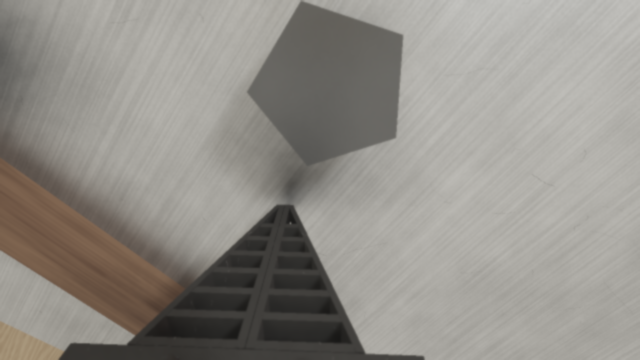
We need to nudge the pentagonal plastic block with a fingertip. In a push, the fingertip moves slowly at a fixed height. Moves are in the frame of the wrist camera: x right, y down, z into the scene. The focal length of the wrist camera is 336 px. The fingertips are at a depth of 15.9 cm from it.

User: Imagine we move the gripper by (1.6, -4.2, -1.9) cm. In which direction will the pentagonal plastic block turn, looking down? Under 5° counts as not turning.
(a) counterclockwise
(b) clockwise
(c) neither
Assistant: c

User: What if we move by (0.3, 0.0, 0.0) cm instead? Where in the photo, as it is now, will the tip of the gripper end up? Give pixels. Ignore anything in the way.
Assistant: (292, 211)
